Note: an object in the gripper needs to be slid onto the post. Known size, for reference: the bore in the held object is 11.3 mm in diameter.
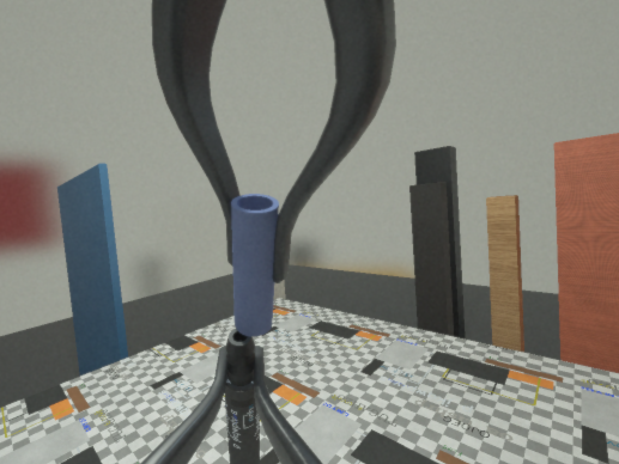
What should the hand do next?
Shift the object 5.2 mm left and 6.5 mm to the near side. Then slide it straight on.

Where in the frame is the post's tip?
(239, 336)

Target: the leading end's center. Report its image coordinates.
(253, 322)

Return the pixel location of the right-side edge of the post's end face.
(251, 335)

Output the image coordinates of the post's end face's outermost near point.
(239, 345)

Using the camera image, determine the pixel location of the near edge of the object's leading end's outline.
(254, 337)

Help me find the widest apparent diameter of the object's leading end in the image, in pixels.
38 px

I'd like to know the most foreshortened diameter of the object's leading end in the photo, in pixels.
29 px

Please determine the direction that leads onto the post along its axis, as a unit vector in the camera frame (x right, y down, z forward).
[0.00, 0.90, 0.44]

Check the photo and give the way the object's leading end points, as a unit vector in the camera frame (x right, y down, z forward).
[-0.02, 0.89, 0.46]

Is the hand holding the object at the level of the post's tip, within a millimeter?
yes

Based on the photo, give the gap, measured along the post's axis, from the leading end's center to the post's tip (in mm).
0.4 mm

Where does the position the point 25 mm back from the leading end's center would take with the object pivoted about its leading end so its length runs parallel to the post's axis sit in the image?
(252, 268)

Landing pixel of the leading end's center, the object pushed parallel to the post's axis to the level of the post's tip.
(253, 322)
